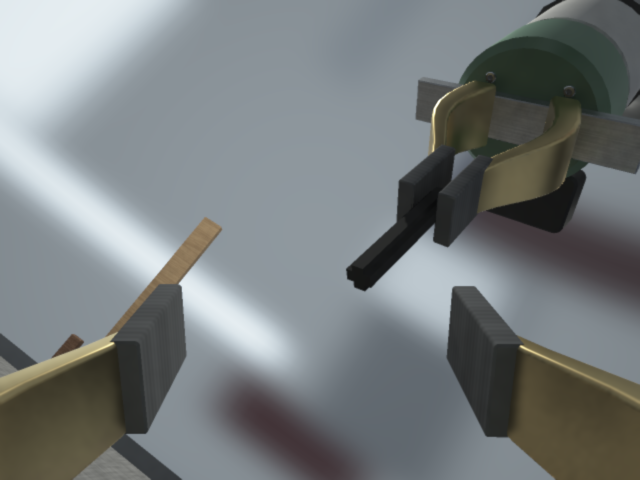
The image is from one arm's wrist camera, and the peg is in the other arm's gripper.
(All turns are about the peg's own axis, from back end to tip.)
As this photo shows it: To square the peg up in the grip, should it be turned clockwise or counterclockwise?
Clockwise
